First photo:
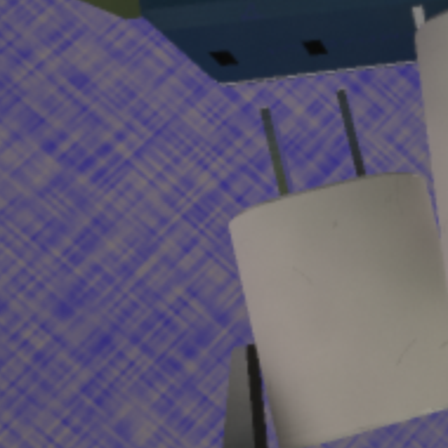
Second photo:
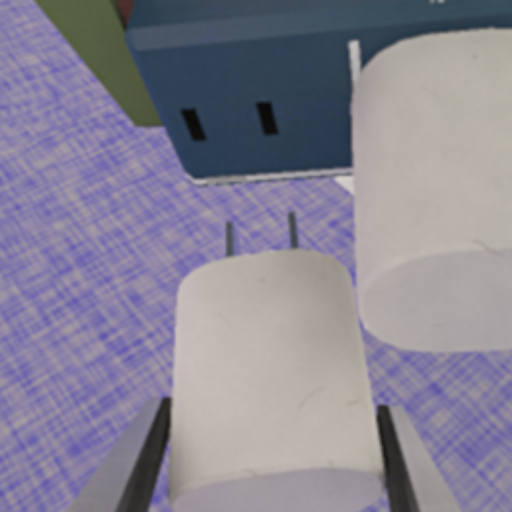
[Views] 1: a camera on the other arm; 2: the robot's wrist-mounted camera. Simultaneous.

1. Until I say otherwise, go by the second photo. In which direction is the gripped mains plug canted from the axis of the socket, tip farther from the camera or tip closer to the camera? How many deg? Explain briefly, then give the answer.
If it were straight, the gripped mains plug would be seen about 53° from end-on
It's seen about 48° from end-on
Its back end leans 53 - 48 = 5° closer to the camera, so its tip points farther from the camera
=> farther, 5°

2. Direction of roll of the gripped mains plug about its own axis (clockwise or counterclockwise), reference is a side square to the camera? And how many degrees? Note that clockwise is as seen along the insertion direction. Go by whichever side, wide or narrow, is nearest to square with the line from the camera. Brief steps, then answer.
Across its tip, its midline runs from (229, 231) to (297, 220)
Square to the camera, that would run from (228, 227) to (297, 223)
So it's rolled about 9° counterclockwise
=> counterclockwise, 9°

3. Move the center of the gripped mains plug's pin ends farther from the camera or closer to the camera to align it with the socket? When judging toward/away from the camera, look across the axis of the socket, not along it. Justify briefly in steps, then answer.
The second photo: tip at (263, 225), socket at (230, 122)
The first photo: tip at (305, 102), socket at (270, 53)
Let g be the gap along the axis, d the offset away from the second photo's camera, and s the offset to the right in the second photo
s ≈ 7.8 mm
In the second photo it looks 19.3 mm out along the axis: 0.69 g + 0.72 d - 0.04 s = 19.3
In the first photo it looks 8.5 mm out along the axis: 0.96 g + 0.28 d + 0.03 s = 8.5
Solving: g = 0.9 mm, d = 26.4 mm
=> closer

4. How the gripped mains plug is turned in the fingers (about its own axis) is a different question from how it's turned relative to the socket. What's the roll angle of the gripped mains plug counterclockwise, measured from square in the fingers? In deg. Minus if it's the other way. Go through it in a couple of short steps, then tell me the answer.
Across its tip, its midline runs from (229, 231) to (297, 220)
Square in the fingers, that would run from (228, 226) to (297, 224)
So it's rolled about 11° counterclockwise
=> 11

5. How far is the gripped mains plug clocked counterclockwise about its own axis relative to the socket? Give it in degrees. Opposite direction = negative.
0
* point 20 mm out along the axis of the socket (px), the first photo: (285, 191)
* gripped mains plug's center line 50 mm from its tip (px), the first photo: (376, 393)
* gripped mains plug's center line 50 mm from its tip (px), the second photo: (278, 466)
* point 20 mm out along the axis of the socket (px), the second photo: (218, 216)
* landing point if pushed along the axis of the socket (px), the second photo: (263, 221)
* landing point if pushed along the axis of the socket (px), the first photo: (304, 95)
